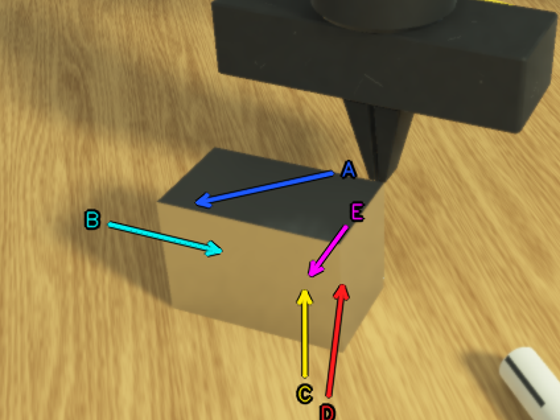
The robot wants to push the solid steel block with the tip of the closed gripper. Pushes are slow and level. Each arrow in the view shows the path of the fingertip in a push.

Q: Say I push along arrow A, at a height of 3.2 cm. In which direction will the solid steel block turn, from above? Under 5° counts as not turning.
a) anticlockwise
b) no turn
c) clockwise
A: a
